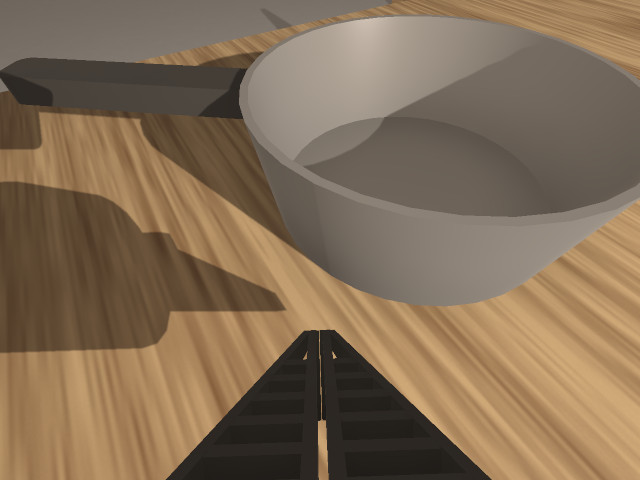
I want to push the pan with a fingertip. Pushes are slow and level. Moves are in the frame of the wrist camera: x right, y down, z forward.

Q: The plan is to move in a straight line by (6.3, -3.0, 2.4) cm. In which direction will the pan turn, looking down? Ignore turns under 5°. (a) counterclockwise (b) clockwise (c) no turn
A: a

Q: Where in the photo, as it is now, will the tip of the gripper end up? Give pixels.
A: (465, 249)

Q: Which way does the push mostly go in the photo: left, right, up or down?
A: right

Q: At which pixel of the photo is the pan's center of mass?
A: (405, 156)

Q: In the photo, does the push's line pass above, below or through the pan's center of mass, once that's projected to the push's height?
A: Below it
